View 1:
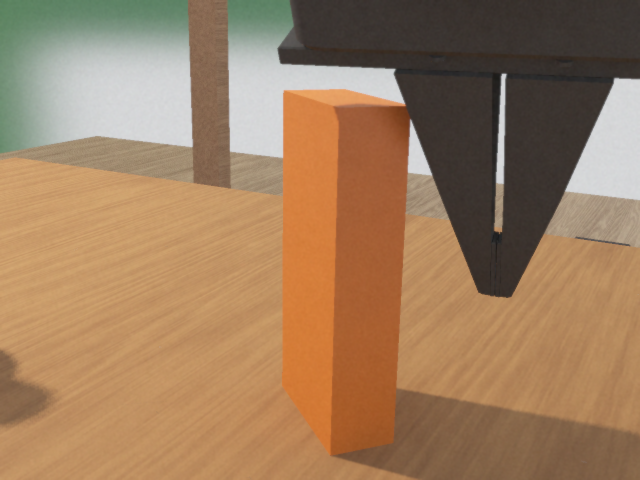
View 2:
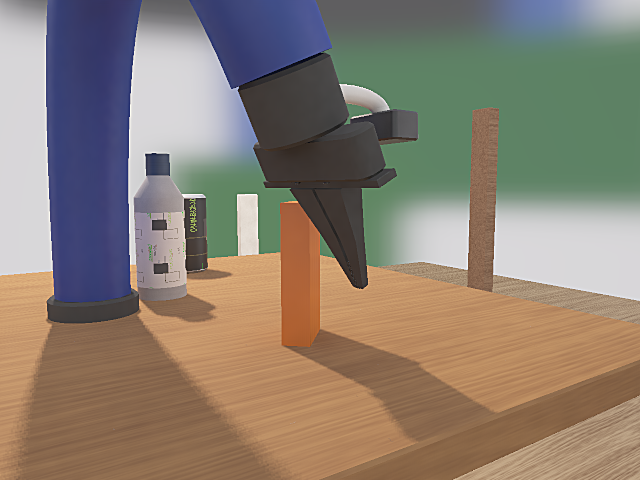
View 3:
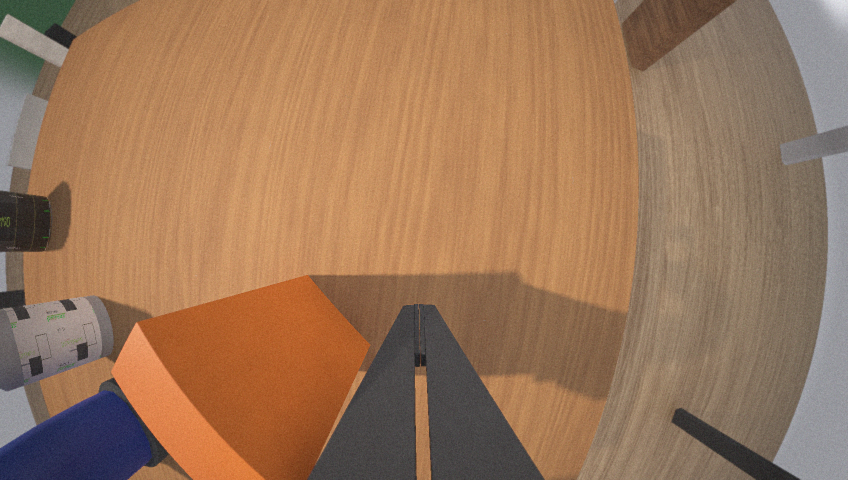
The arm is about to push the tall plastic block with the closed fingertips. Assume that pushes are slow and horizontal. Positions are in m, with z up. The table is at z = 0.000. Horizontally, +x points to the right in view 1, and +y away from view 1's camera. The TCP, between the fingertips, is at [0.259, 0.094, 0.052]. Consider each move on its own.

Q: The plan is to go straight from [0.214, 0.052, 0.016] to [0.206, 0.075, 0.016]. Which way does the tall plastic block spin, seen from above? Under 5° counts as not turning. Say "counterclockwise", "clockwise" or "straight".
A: straight

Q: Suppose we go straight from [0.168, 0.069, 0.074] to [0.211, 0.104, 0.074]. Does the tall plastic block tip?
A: Yes.

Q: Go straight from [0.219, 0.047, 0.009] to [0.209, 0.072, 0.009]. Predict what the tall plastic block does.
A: It slides along with almost no turn.

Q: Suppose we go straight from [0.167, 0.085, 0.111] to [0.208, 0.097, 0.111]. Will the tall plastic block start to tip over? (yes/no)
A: yes

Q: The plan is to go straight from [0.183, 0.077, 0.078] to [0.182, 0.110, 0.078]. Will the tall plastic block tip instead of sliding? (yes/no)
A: yes

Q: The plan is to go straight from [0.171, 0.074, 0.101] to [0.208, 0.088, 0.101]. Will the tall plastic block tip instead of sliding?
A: Yes.
